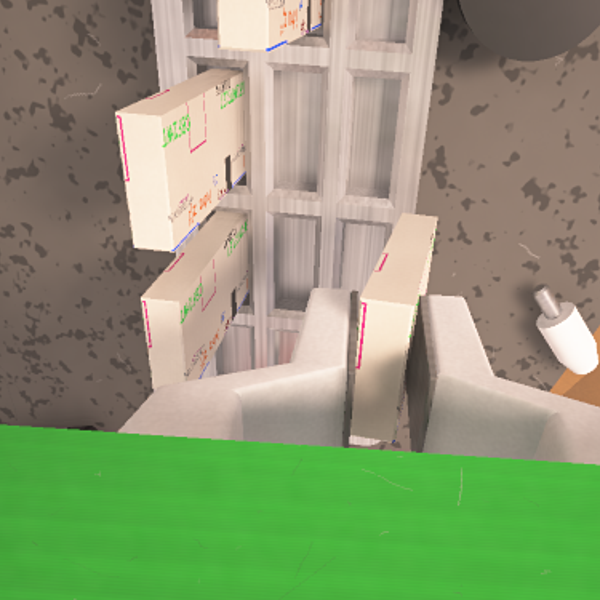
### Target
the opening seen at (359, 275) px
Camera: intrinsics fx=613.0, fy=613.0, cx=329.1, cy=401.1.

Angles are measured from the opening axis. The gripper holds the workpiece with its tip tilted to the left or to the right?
The tip is tilted to the right.
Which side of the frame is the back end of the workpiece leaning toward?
Left
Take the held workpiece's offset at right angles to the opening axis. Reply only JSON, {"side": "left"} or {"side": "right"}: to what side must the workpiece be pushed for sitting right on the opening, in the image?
{"side": "left"}
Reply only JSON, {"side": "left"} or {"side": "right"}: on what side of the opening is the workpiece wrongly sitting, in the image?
{"side": "right"}
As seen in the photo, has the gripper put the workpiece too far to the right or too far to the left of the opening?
It has put it too far to the right.
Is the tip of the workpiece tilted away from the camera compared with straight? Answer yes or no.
yes
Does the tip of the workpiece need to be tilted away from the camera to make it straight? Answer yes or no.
no
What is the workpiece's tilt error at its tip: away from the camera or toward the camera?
The tip is off by 5° away from the camera.
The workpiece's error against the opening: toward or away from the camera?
Toward
